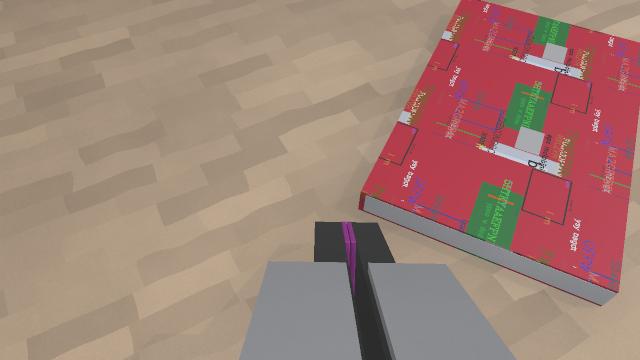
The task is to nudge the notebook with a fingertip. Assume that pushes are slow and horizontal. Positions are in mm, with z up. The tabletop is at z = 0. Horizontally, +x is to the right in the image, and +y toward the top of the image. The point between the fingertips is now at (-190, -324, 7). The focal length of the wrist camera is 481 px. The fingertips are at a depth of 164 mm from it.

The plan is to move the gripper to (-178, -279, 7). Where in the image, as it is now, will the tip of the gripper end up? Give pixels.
(373, 150)

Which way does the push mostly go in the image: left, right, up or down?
up

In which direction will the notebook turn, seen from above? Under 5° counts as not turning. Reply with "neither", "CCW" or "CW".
CW

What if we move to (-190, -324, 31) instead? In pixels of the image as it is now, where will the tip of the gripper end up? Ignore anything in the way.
(349, 211)
